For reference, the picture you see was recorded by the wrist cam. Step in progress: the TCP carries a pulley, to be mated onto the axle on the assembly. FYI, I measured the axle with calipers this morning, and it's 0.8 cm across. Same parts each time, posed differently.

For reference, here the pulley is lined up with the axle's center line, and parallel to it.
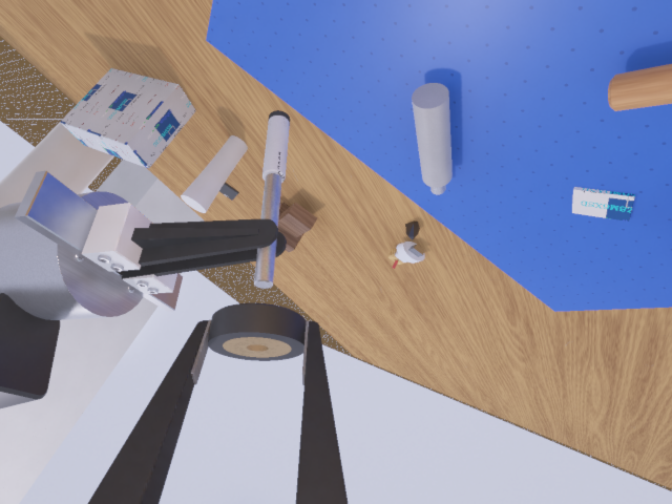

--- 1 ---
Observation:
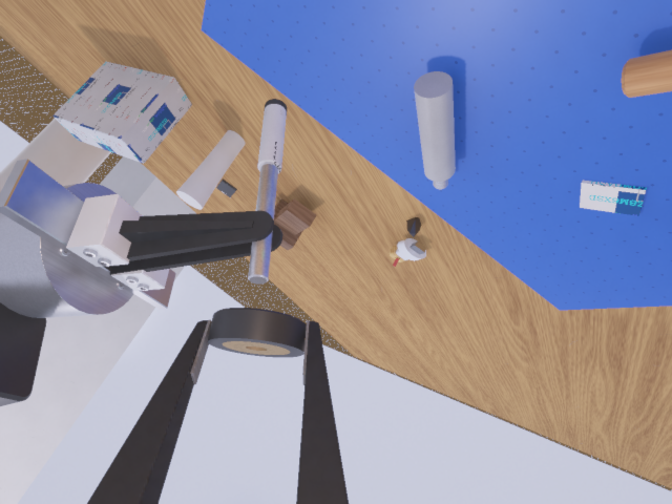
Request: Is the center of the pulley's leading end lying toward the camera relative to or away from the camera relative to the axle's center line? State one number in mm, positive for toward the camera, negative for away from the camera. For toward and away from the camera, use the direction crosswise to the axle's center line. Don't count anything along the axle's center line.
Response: -9

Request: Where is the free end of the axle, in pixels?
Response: (258, 280)

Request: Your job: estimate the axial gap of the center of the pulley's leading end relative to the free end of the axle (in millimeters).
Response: 13 mm

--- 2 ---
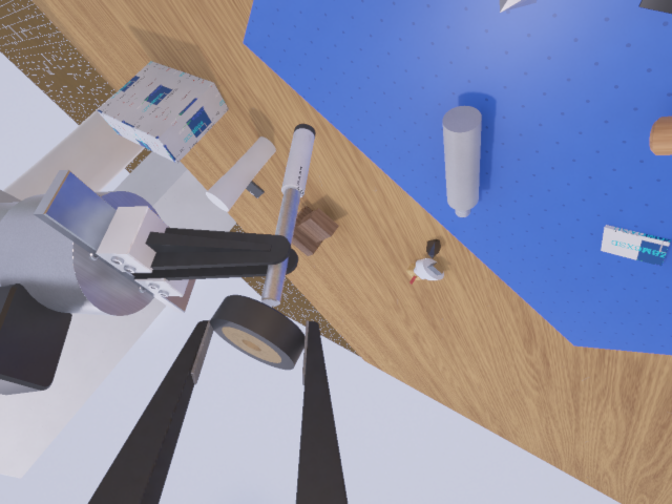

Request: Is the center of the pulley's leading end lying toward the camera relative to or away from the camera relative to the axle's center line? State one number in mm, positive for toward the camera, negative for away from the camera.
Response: 1

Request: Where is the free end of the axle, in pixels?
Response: (270, 302)

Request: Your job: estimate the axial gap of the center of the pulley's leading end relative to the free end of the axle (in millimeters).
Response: 8 mm
